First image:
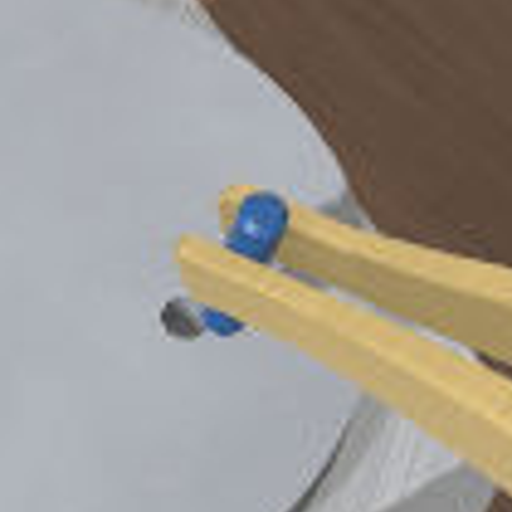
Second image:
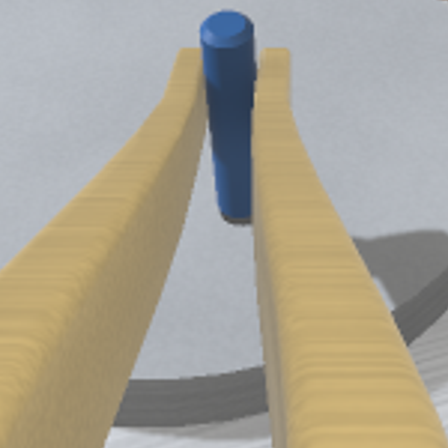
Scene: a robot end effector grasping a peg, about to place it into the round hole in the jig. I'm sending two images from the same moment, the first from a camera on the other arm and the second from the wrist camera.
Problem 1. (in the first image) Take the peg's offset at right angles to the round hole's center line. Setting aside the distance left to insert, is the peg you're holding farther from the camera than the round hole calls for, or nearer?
Nearer
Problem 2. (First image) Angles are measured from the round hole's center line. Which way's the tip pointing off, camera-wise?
Away from the camera.
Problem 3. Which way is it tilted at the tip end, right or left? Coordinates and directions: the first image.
left
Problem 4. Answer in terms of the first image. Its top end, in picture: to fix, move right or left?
left
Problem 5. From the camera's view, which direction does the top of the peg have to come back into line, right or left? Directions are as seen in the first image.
Left
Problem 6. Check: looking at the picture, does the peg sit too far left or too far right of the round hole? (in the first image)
Too far right
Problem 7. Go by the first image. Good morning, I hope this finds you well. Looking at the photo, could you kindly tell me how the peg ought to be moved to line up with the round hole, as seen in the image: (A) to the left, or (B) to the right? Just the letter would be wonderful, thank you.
A
